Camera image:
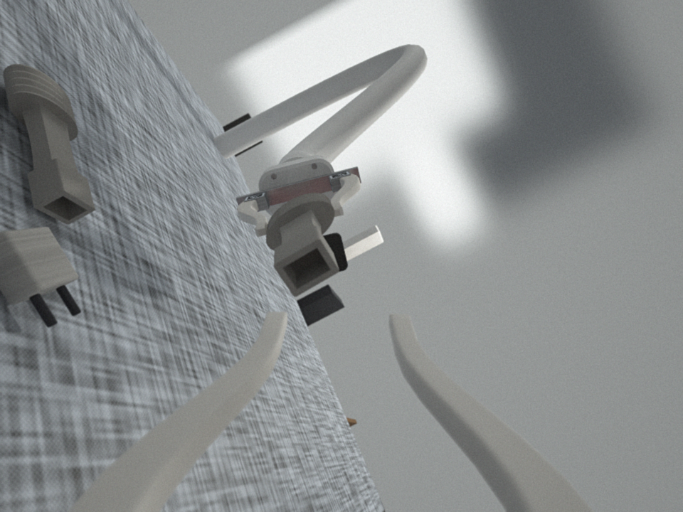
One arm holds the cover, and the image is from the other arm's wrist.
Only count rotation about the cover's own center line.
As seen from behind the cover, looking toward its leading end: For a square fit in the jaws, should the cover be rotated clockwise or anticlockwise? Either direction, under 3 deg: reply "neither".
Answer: anticlockwise
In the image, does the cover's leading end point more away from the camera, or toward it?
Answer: toward
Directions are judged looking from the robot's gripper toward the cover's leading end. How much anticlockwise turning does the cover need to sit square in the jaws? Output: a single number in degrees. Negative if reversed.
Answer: 16
